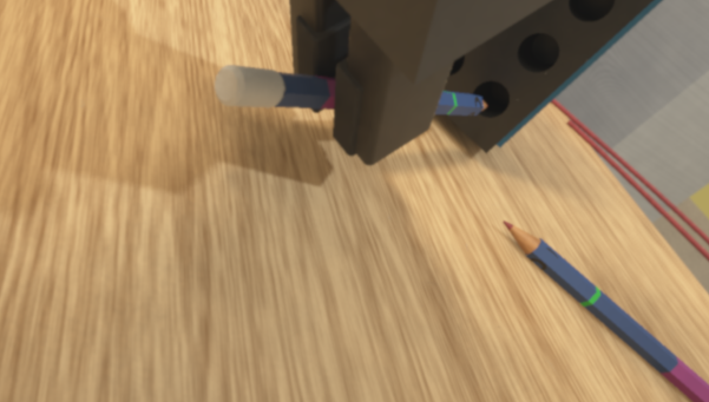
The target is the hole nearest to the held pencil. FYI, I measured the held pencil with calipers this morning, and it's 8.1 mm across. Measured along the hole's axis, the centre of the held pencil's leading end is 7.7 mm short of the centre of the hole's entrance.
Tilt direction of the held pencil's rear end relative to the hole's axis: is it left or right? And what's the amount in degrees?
Left, 9.4°
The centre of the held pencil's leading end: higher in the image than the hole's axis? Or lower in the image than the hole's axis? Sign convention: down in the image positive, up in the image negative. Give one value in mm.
+1.5
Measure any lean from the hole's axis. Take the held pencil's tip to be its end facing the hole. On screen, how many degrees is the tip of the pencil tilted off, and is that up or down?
8.6°, down
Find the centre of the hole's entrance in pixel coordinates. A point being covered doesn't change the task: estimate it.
(490, 99)
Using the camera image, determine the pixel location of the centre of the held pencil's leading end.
(486, 106)
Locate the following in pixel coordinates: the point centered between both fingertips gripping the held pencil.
(359, 102)
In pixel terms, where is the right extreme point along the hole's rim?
(509, 100)
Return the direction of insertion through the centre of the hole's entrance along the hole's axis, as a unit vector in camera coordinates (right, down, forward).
[0.50, -0.25, 0.83]
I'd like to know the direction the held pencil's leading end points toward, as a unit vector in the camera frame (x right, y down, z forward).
[0.63, -0.08, 0.77]
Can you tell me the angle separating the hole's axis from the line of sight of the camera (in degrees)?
12.7°
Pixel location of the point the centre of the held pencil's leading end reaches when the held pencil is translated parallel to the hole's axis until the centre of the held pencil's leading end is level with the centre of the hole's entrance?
(490, 103)
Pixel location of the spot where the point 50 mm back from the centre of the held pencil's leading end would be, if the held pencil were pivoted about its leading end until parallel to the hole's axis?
(453, 127)
